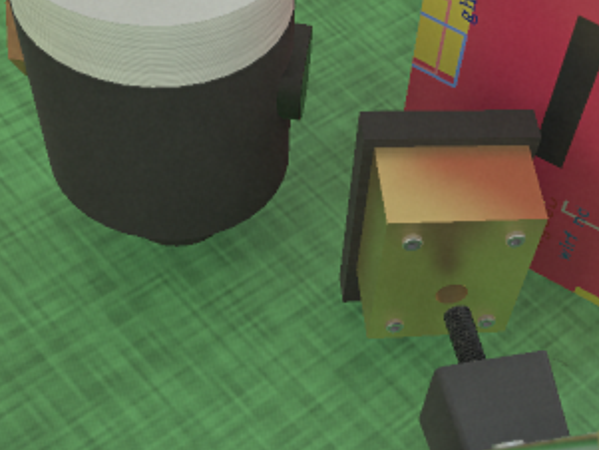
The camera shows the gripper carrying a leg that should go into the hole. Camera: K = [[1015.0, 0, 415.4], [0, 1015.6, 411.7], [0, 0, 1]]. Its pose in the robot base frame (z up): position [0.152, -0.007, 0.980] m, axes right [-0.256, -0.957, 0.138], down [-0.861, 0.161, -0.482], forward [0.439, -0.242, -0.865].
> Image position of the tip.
[456, 312]

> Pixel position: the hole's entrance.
[451, 294]

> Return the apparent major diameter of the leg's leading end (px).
27 px

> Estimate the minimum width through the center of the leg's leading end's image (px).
13 px

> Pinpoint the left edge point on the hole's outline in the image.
[435, 297]

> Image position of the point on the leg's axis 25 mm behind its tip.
[490, 416]

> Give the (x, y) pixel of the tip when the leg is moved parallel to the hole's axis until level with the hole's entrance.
[451, 289]

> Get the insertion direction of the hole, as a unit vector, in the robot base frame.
[0.99, -0.11, 0.00]

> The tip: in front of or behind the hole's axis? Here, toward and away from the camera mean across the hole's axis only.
in front

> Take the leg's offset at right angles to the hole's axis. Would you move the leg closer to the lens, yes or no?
No

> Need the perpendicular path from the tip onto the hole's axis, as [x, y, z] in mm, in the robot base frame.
[0.0, -0.2, -1.5]

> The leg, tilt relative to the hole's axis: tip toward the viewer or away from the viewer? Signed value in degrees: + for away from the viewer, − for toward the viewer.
-3

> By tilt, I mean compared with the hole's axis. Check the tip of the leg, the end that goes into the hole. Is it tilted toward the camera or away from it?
Toward the camera

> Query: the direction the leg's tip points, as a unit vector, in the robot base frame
[1.00, 0.00, 0.03]
